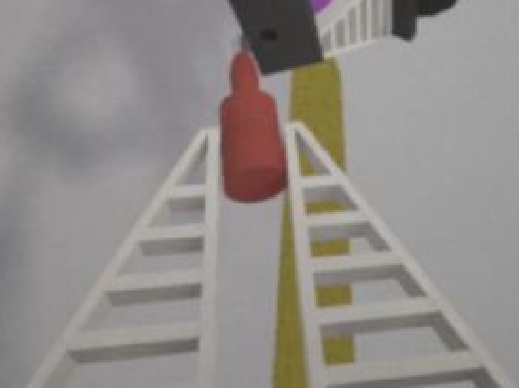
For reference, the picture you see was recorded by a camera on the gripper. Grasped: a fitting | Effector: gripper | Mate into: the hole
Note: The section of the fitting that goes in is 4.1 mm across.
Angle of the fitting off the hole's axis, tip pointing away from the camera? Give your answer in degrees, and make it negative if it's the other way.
4

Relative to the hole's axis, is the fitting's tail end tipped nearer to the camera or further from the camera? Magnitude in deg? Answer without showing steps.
nearer, 4 degrees

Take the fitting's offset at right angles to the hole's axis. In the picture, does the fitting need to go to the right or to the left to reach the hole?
It needs to go to the right.

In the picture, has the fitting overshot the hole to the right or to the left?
It has overshot to the left.

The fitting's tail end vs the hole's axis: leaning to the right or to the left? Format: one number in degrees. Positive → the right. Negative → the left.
3

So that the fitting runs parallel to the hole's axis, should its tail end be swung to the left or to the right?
left
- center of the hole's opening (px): (268, 35)
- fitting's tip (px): (239, 38)
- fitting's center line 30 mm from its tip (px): (251, 141)
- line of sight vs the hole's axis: 48 degrees
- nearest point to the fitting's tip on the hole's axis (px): (268, 37)
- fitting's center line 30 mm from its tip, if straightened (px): (244, 148)
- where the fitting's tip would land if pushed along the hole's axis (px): (239, 37)
